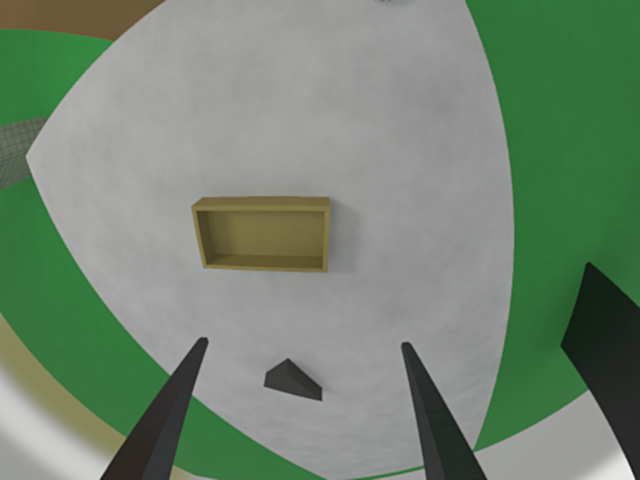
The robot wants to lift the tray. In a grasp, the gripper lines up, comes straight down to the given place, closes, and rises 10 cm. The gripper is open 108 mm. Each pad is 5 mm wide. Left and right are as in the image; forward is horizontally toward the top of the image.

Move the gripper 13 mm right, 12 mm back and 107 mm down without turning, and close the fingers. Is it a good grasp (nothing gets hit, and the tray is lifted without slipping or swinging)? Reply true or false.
false

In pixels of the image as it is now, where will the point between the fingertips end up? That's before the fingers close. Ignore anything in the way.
(324, 261)

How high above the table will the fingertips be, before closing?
11 mm
